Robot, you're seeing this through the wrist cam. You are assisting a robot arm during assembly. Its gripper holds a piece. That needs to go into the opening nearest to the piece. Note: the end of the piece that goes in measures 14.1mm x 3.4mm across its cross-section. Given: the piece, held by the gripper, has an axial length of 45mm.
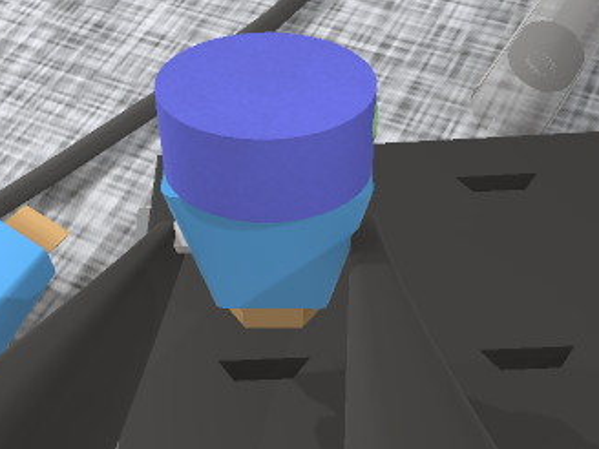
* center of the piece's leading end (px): [273, 319]
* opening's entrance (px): [263, 369]
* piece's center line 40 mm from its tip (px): [266, 111]
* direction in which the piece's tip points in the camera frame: [0.00, 0.76, 0.65]
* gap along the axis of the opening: 7.4 mm
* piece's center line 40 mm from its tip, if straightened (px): [241, 140]
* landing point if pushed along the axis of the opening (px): [278, 344]

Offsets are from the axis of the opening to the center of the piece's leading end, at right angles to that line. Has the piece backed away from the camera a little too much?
Yes

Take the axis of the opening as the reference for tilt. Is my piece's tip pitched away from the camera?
No.

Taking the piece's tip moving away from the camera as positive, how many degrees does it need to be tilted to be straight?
7°

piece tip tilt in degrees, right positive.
-6
